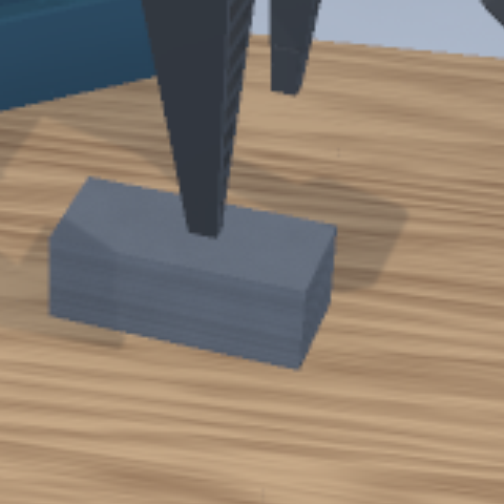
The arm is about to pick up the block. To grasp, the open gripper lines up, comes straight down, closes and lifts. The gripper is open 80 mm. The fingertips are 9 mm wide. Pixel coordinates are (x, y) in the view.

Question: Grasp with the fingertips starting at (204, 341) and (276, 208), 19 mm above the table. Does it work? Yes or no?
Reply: Yes
